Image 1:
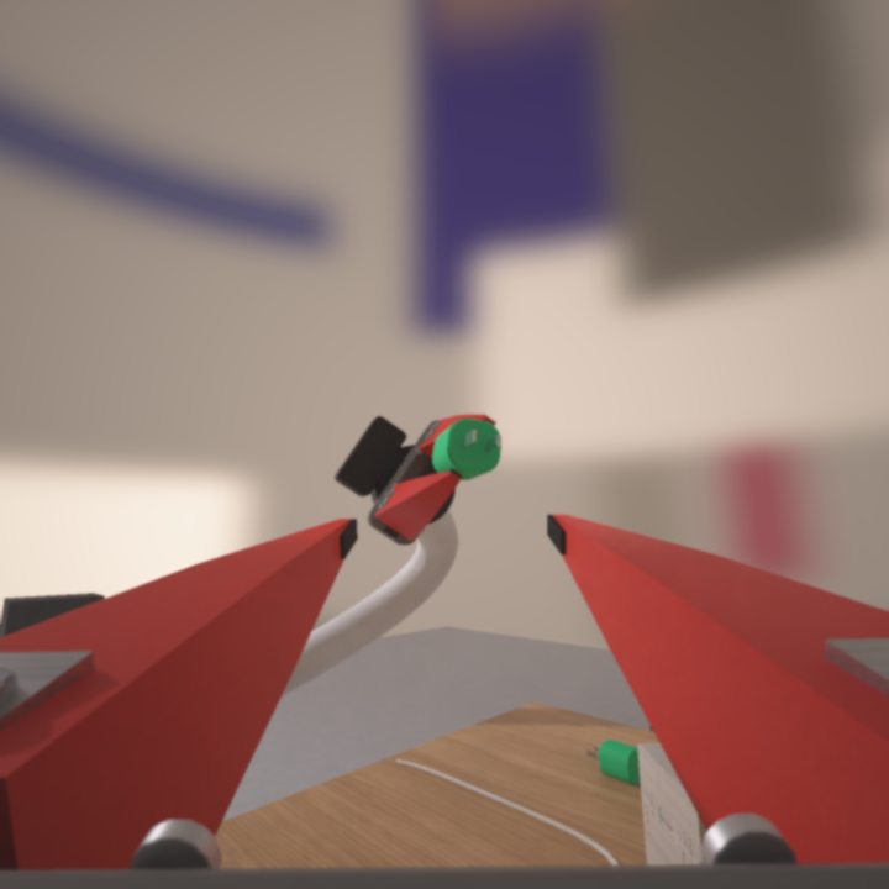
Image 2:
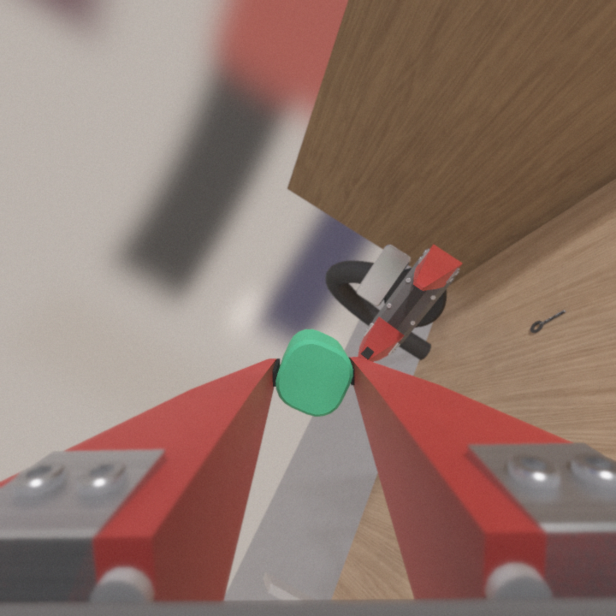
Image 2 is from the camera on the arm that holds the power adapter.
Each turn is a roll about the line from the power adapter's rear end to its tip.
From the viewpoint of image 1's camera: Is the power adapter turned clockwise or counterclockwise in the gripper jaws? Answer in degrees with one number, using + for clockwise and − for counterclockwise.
-26
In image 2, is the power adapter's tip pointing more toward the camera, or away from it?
away
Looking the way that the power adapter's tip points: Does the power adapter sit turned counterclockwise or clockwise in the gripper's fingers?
clockwise
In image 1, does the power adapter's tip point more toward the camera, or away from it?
toward
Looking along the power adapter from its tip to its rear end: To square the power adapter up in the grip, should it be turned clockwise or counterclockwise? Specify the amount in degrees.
clockwise, 26°
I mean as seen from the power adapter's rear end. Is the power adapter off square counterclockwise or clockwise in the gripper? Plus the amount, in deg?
clockwise, 26°
